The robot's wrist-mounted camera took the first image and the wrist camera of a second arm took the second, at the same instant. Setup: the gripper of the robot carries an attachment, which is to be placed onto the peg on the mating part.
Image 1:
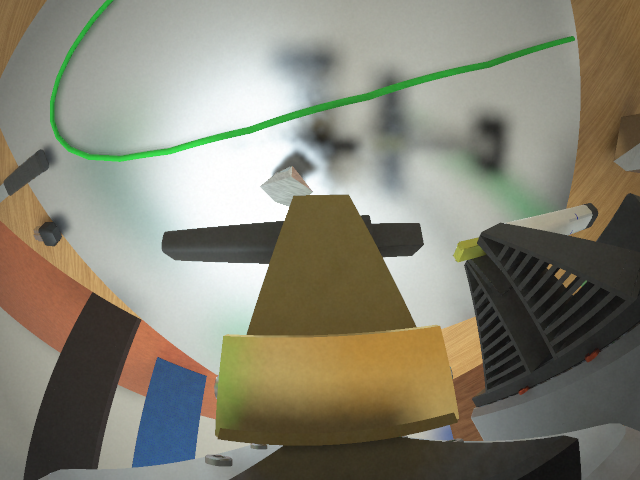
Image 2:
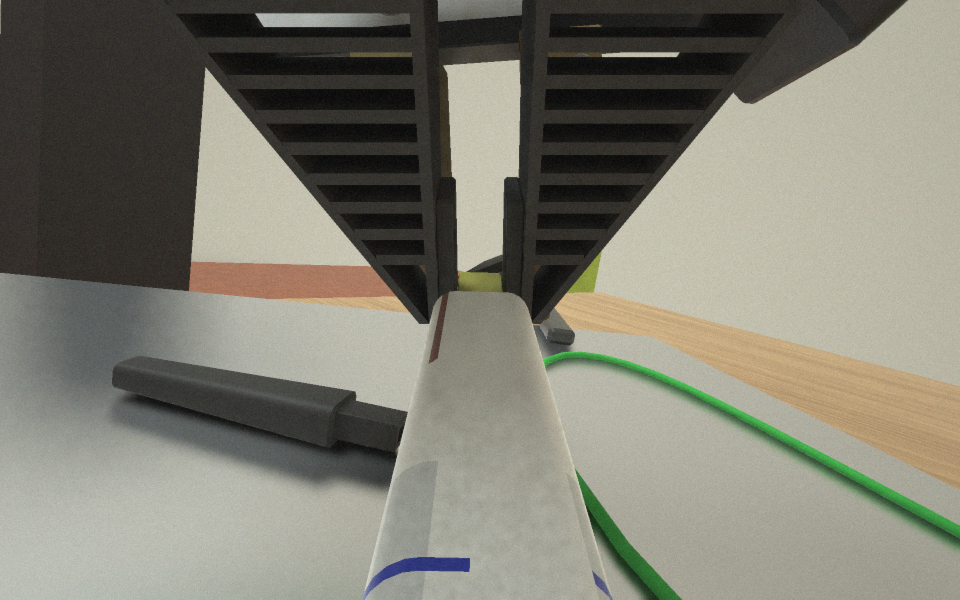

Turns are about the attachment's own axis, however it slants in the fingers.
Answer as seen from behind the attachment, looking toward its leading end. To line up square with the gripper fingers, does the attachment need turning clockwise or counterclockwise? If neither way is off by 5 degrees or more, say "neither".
counterclockwise
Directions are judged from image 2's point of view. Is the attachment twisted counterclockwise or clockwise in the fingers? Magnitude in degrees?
counterclockwise, 18 degrees
